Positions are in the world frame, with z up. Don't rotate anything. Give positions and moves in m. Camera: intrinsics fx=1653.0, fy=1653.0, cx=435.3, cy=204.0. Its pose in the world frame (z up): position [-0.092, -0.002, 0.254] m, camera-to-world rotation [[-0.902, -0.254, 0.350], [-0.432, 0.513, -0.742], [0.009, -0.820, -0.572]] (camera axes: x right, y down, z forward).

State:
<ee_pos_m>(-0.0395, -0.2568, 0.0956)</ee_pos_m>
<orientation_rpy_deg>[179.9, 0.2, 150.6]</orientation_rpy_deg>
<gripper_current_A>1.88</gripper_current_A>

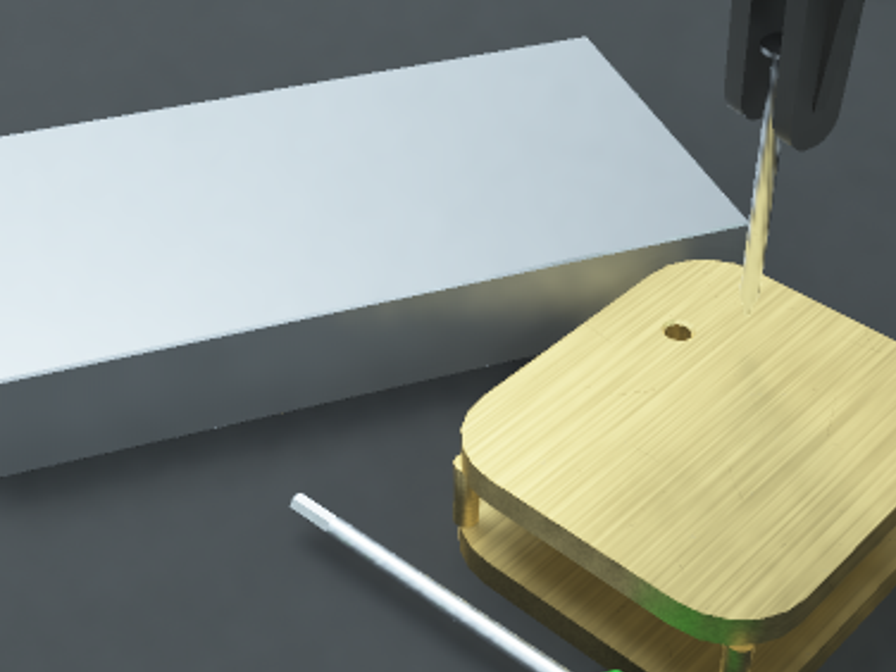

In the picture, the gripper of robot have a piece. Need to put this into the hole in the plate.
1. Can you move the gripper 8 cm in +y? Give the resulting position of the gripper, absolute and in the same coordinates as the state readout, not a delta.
(-0.0395, -0.1768, 0.0956)
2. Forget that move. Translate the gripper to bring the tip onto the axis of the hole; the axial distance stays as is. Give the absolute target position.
(-0.0267, -0.2558, 0.0956)
